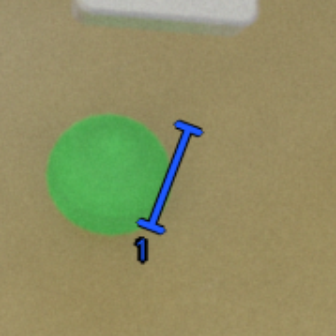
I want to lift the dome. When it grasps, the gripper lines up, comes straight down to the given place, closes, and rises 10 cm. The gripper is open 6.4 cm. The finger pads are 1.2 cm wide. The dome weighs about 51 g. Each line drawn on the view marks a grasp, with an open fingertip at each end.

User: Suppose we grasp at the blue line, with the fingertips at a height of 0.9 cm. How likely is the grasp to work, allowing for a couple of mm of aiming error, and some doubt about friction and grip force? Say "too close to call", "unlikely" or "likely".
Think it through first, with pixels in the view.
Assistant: Open fingertips: (151, 226) and (188, 128)
Way in: clear.
The fingers overlap it by 1.4 cm from their tips.
They only catch its edge, so the first finger pushes it aside.
Answer: unlikely
